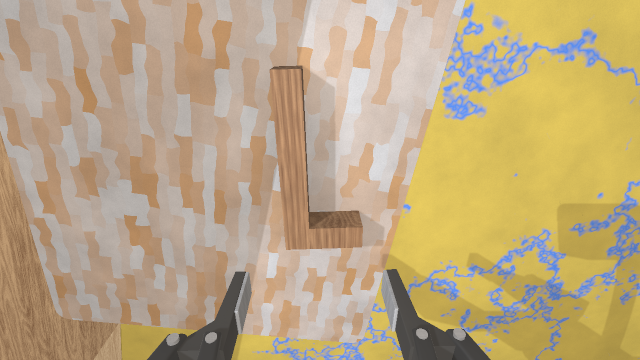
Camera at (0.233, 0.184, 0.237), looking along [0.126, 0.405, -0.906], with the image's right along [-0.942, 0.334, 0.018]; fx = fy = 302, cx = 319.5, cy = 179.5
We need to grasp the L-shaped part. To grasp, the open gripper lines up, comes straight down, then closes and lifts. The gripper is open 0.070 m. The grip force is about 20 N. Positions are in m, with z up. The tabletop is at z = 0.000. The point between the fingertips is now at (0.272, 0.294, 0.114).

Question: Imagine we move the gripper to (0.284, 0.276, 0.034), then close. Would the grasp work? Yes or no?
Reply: No

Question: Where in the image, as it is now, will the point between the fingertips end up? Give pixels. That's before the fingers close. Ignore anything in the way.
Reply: (292, 190)
